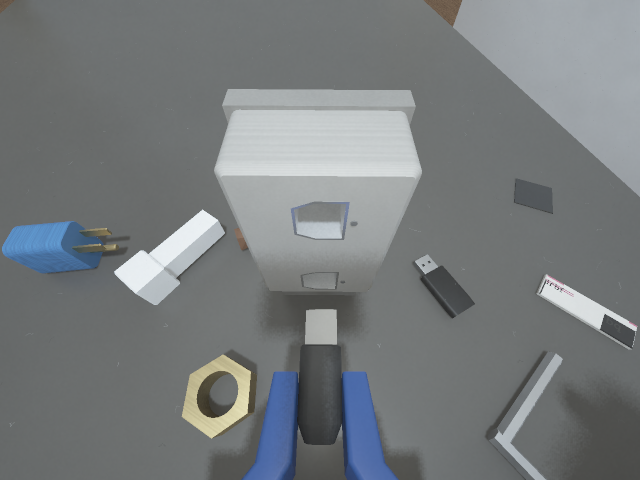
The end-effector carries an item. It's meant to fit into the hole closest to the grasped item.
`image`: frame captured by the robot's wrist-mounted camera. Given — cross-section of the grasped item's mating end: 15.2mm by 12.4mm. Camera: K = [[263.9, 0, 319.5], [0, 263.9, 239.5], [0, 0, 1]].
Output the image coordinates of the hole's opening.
(319, 281)

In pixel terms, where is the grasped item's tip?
(321, 312)

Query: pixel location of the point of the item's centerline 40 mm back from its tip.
(319, 425)

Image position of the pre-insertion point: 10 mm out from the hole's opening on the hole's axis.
(319, 305)

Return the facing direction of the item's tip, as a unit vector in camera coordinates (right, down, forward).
[0.02, -0.90, 0.44]

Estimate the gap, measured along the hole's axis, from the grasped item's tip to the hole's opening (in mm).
8.6 mm

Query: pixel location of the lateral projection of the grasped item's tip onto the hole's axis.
(319, 302)

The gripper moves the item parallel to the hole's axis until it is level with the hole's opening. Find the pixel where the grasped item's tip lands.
(321, 293)

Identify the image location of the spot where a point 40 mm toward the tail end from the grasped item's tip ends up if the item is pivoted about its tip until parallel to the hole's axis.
(320, 426)

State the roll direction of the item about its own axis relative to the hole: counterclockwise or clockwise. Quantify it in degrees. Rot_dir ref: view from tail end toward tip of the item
0°

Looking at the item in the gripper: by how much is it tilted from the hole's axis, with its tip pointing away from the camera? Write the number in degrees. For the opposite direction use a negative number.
-6

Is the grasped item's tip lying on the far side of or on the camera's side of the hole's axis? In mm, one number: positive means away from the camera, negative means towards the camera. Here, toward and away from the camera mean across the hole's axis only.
13.6

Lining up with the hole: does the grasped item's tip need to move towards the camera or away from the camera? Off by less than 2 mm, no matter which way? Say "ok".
towards

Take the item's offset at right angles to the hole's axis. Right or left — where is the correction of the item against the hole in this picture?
Left

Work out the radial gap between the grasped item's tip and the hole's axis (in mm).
13.7 mm

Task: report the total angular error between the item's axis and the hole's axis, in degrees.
6°
